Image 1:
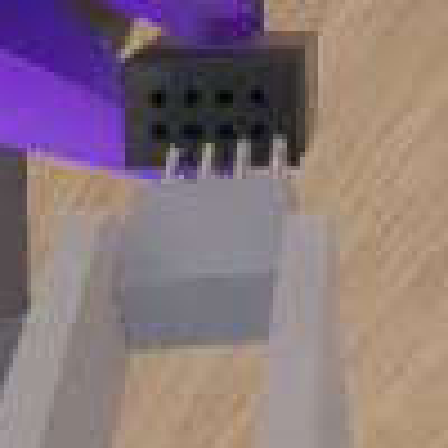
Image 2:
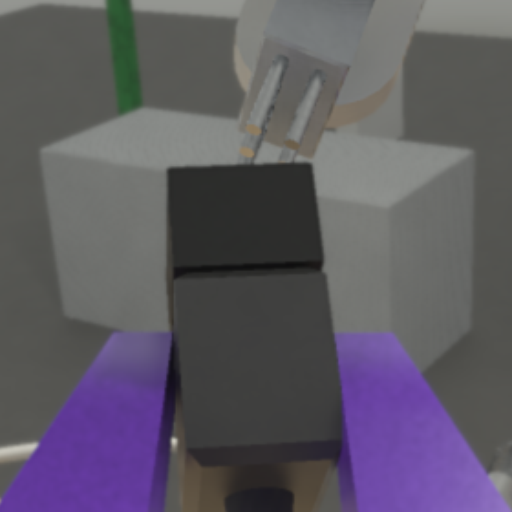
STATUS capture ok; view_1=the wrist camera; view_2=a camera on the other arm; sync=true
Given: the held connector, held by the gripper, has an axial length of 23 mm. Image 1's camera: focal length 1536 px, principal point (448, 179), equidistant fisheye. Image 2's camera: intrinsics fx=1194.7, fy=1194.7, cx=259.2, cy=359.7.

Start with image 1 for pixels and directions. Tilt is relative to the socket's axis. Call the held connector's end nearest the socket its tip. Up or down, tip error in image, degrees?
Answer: Up 23°
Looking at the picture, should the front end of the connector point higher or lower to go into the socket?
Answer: lower
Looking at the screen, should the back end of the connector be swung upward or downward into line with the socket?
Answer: upward
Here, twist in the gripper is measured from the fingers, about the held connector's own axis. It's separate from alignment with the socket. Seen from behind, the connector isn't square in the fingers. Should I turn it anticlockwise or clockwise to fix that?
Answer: clockwise
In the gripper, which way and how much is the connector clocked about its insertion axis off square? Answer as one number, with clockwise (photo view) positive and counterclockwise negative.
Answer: -6°
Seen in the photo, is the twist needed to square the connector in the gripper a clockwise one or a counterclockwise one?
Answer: It's a clockwise twist.
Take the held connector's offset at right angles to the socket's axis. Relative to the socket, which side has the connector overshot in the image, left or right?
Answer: Right
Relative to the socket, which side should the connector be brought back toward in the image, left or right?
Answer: Left
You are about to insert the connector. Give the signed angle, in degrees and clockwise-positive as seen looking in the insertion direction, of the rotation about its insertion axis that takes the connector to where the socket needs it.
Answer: +6°
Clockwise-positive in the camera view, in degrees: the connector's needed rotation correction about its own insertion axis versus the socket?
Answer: 6°
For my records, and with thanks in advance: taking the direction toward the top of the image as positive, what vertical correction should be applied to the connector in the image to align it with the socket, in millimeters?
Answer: +3.3 mm
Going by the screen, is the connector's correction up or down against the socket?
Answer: The correction is up on the screen.
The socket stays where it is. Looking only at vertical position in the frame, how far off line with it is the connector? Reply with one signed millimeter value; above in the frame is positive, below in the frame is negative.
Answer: -3.3 mm
